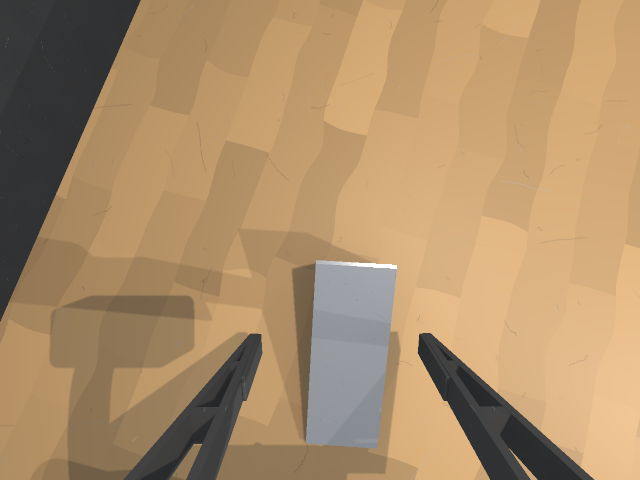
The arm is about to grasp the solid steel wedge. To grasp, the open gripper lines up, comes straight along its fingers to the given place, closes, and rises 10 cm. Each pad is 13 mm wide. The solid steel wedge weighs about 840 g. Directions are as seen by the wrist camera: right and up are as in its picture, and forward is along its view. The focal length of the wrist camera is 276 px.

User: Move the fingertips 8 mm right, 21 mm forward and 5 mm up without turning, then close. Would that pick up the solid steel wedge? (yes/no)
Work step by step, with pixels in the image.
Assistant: Open fingertips: (280, 323) and (418, 323)
Their height above the table: 9 mm
Way in: clear.
The fingers overlap it by 18 mm from their tips.
Width at the pads: 45 mm
Once gripped, the pads press on it head-on.
Weight: about 840 g
Center of mass: (348, 329)
The pads can hold that.
Answer: yes
